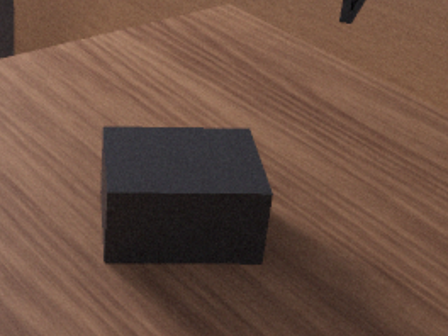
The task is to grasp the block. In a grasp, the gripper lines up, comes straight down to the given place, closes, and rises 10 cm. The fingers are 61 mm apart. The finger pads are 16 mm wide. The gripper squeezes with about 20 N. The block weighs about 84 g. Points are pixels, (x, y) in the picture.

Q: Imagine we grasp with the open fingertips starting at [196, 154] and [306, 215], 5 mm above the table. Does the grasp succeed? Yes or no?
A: No
